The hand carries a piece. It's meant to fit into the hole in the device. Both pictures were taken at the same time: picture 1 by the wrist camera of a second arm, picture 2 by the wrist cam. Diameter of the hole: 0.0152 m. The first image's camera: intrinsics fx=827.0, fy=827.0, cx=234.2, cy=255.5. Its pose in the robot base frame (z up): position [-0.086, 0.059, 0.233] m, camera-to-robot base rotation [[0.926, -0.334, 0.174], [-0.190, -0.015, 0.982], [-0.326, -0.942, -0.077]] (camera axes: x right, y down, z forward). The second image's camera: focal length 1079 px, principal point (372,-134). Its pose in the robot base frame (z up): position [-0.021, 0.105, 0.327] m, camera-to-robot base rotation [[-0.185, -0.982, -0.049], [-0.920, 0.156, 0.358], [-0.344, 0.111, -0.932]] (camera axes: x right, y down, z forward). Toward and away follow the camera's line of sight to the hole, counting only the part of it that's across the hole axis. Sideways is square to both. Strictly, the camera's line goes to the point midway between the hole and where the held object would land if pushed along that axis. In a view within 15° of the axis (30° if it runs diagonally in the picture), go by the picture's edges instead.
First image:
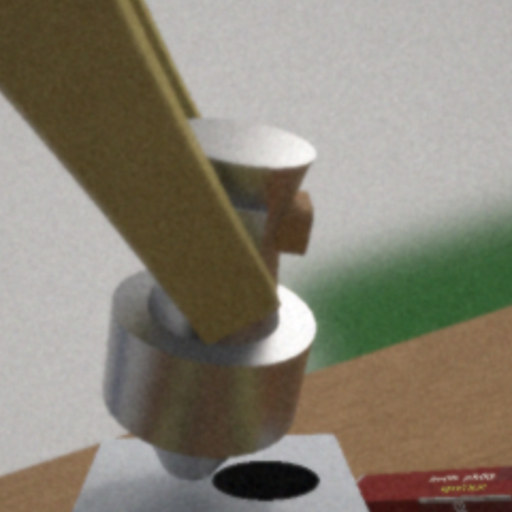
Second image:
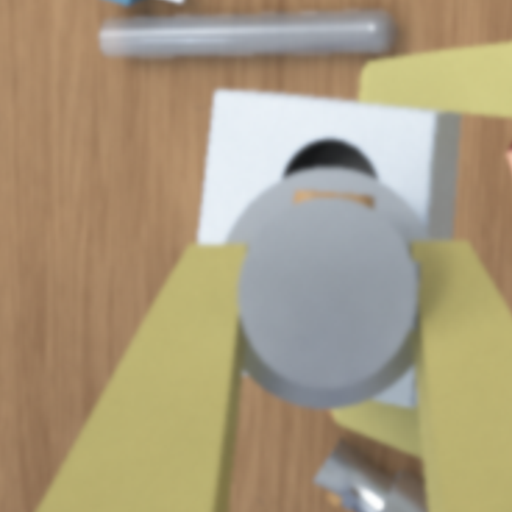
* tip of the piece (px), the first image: (188,461)
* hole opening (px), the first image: (265,479)
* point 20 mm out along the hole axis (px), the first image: (264,339)
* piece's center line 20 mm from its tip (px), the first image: (209,337)
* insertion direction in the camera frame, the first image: [0.01, 0.99, 0.11]
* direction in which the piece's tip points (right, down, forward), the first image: [-0.16, 0.90, 0.42]
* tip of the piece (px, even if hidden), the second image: (328,279)
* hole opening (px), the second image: (329,193)
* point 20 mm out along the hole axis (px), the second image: (274,206)
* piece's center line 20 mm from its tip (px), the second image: (327,283)
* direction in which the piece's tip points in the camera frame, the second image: [-0.04, 0.34, 0.94]
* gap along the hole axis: 0.36 cm
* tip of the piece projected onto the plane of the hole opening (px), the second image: (337,275)
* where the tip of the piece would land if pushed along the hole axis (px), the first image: (189,486)

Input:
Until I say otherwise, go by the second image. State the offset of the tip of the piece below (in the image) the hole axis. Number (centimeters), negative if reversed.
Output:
1.07

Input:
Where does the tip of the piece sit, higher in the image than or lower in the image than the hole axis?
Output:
lower

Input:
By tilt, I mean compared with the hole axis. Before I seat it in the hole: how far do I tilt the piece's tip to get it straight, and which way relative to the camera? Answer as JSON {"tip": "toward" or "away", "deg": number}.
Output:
{"tip": "toward", "deg": 21}

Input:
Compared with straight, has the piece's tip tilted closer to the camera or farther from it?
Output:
Farther from the camera.

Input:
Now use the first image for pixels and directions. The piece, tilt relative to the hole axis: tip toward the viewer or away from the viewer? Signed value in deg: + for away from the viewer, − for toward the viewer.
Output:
19

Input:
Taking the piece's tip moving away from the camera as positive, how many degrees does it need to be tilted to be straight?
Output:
-19°
